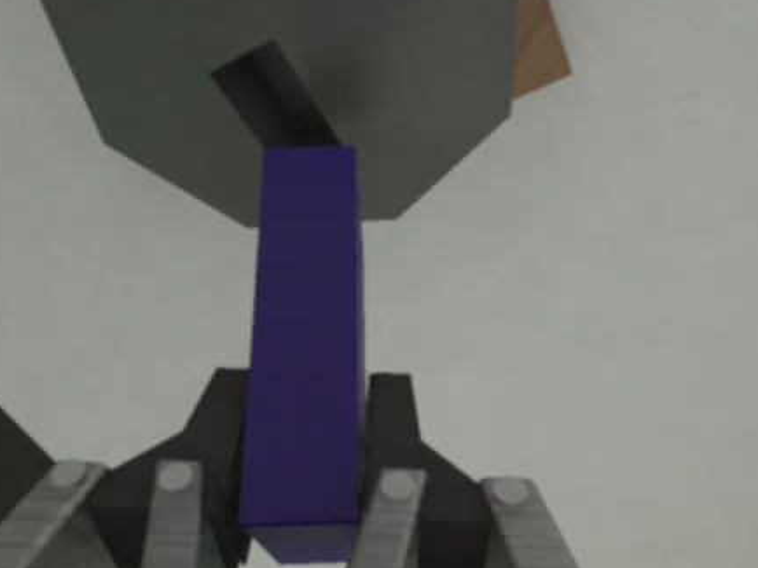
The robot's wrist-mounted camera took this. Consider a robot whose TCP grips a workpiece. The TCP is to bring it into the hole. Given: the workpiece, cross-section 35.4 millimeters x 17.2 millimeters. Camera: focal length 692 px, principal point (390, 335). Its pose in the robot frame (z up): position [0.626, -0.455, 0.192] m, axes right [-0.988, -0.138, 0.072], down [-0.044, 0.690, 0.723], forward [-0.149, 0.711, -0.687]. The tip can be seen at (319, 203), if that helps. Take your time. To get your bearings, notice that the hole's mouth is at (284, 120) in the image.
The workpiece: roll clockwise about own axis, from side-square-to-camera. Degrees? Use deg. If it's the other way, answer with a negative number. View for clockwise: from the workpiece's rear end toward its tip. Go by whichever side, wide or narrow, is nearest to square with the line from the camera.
-6
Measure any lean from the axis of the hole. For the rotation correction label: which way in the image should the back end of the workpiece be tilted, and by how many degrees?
Left, 5°
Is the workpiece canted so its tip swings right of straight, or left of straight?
Left
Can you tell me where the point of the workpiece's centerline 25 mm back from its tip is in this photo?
(317, 307)
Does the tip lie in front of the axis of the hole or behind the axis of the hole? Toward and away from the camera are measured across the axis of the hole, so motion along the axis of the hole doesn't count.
in front
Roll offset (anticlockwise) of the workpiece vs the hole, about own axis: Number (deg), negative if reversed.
-26
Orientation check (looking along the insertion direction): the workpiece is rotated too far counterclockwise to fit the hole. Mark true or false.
False
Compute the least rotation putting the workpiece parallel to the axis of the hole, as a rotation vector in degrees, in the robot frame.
[14, 4, -1]
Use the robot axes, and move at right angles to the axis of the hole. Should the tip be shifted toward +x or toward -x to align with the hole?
+x
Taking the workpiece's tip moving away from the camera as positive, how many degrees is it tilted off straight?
-14°
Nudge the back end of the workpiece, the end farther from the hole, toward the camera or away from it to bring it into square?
Toward the camera
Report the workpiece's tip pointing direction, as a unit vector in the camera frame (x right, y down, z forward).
[-0.03, -0.89, 0.45]
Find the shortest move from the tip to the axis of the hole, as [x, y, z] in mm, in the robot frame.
[10.4, 1.7, -0.8]
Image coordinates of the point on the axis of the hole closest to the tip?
(269, 204)
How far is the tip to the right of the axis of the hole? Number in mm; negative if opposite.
+10.2
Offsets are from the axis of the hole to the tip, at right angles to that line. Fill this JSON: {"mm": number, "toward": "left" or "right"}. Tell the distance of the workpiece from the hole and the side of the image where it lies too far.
{"mm": 10.2, "toward": "right"}
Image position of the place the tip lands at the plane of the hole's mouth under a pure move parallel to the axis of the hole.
(328, 119)
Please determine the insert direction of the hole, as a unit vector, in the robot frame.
[-0.07, -0.05, -1.00]
